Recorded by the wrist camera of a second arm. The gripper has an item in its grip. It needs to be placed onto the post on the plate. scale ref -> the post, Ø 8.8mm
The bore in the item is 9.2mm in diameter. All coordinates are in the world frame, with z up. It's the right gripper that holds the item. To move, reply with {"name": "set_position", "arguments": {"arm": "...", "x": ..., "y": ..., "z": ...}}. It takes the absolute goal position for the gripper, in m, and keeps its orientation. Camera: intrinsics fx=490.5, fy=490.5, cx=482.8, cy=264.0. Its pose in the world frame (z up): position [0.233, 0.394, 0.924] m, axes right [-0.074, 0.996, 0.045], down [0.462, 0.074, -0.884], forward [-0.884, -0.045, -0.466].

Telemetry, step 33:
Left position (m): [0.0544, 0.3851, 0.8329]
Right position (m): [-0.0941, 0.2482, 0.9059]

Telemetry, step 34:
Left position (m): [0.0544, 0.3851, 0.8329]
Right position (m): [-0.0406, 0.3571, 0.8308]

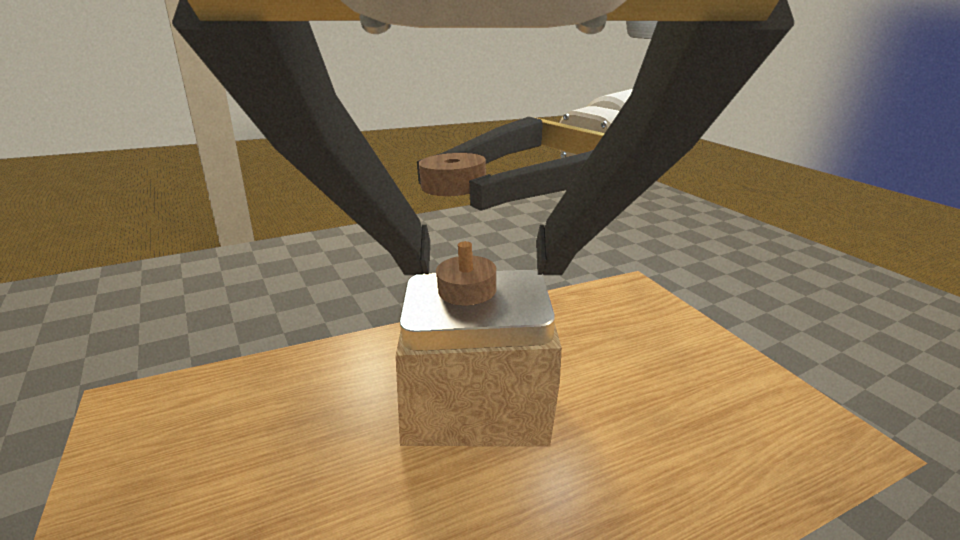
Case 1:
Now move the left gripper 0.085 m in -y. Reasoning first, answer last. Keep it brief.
Now at [0.0544, 0.3851, 0.8329]
Move by [0.0000, -0.0850, 0.0000]
x: 0.0544 + 0.0000 = 0.0544
y: 0.3851 - 0.0850 = 0.3001
z: 0.8329 + 0.0000 = 0.8329
So: {"name": "set_position", "arguments": {"arm": "left", "x": 0.0544, "y": 0.3001, "z": 0.8329}}
